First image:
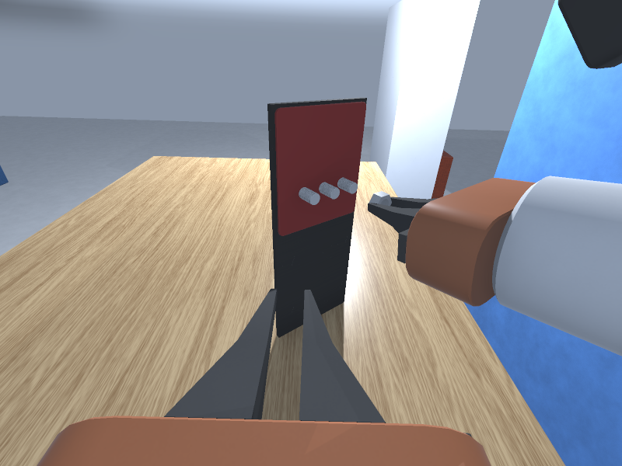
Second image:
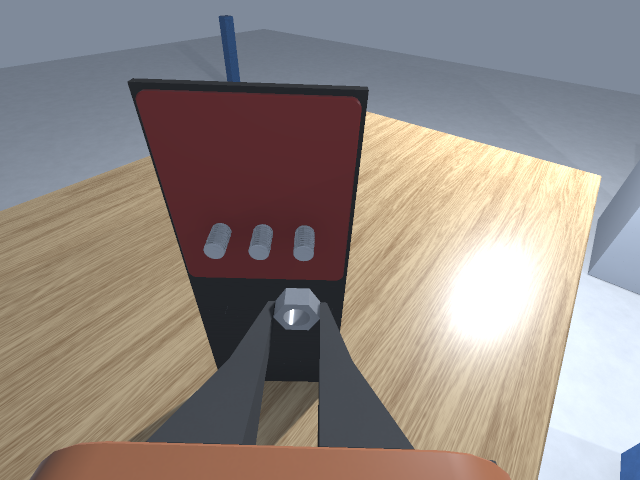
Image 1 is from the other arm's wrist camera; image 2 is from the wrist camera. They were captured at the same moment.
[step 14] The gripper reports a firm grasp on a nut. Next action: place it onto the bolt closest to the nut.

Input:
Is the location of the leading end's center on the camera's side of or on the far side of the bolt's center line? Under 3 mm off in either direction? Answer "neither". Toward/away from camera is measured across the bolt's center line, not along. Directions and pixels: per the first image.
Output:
neither
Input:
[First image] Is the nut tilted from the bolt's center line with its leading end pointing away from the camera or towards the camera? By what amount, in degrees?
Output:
away, 0.5 degrees
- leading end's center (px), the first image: (376, 201)
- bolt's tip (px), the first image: (354, 188)
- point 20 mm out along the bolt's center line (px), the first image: (371, 196)
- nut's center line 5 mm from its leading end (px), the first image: (380, 203)
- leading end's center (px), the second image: (298, 300)
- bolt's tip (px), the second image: (303, 254)
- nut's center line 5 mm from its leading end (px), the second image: (297, 310)
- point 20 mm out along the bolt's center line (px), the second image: (301, 286)
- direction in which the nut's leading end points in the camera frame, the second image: [0.01, -0.64, 0.77]
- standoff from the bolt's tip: 27 mm
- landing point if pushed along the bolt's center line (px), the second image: (301, 256)
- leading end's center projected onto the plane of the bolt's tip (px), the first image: (352, 190)
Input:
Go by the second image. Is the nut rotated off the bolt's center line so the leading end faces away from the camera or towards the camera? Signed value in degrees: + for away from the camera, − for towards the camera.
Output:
-0.1
